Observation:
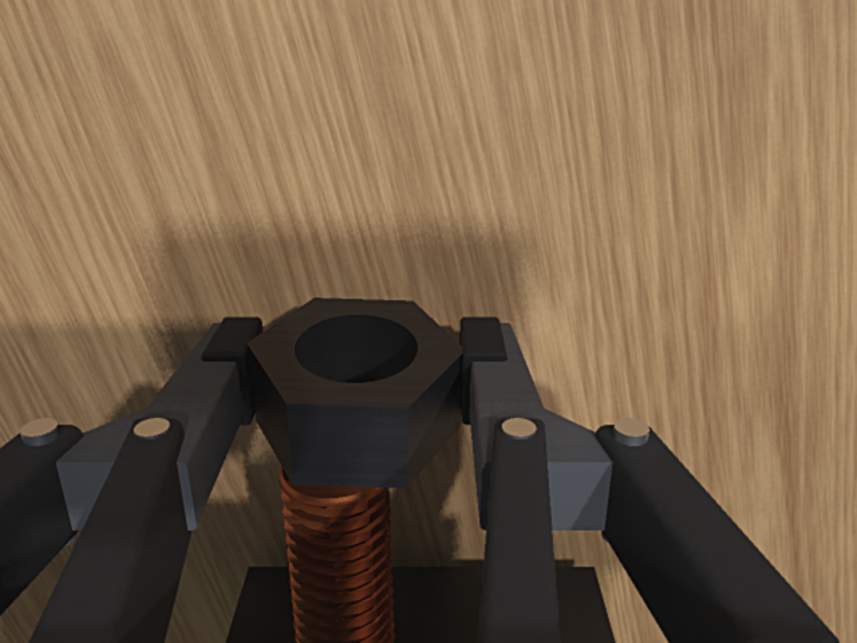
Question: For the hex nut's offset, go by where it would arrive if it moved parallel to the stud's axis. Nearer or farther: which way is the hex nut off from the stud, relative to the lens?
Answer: Farther

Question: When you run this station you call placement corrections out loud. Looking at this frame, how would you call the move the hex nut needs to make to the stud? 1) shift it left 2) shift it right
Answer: 1

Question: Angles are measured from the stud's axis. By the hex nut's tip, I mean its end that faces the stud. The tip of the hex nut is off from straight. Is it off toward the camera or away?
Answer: away

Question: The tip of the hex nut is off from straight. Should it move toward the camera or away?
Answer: toward

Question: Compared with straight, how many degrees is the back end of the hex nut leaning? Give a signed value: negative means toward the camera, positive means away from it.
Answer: -7°
